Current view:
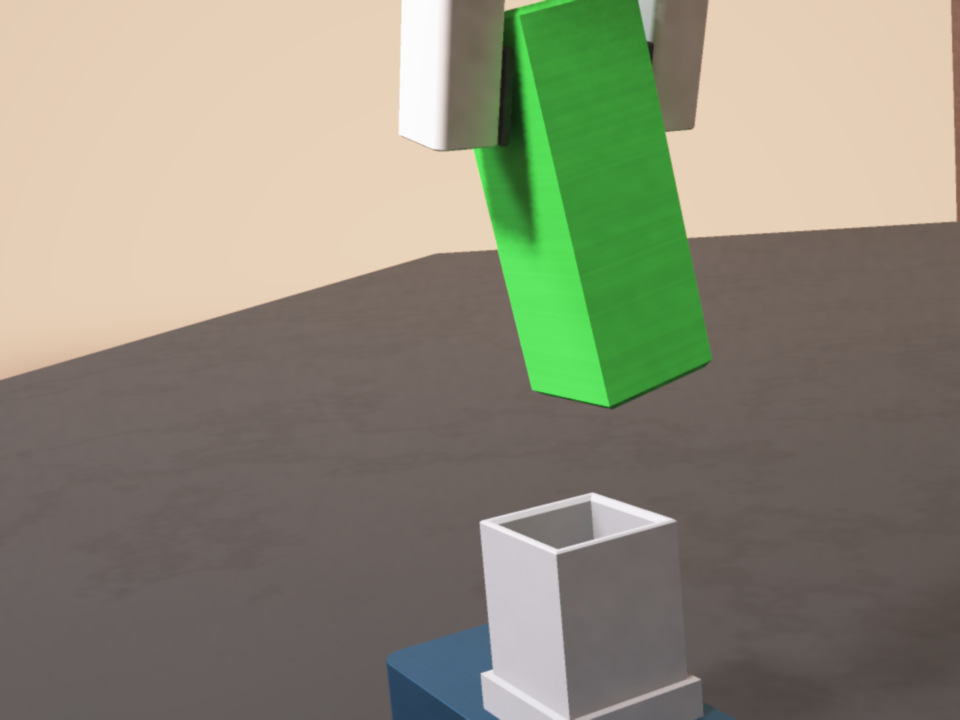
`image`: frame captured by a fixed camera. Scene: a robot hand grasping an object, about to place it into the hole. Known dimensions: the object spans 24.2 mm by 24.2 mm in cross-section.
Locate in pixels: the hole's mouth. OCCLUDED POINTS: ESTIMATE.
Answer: (576,520)

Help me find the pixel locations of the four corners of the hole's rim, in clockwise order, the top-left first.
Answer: (494,520), (590,496), (660,519), (559,547)

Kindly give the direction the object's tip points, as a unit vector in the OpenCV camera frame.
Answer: [0.24, 0.94, 0.25]

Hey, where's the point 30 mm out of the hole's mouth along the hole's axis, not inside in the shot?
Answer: (564,375)

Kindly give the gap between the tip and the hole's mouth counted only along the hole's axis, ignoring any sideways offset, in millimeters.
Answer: 31.3 mm

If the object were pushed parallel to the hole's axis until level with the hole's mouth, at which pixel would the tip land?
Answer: (633,542)

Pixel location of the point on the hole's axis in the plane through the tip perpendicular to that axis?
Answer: (564,369)

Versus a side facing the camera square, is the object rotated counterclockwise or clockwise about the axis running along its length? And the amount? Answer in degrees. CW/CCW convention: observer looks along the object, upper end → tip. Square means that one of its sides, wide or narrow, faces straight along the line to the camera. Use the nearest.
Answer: counterclockwise, 34.7 degrees

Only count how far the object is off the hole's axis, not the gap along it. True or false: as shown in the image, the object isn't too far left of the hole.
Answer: True

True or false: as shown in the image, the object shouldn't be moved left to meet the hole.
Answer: False

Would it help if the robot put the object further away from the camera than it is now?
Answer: Yes

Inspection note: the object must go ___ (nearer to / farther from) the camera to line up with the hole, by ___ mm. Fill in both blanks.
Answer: Farther from, 16.9 mm

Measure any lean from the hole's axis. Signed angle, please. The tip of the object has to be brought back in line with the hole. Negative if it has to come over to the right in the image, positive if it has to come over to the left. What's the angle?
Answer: 8.4°

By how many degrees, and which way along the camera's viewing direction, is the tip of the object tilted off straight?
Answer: 6.4° away from the camera

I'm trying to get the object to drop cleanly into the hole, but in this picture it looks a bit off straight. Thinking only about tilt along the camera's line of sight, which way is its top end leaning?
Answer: Toward the camera
